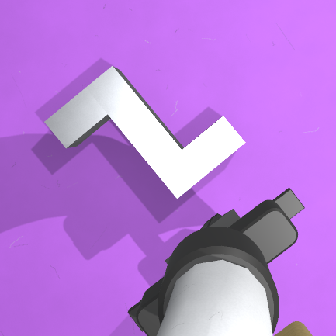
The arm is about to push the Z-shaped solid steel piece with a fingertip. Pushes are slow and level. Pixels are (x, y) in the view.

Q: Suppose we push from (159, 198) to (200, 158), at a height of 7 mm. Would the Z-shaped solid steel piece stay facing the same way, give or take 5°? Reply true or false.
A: false
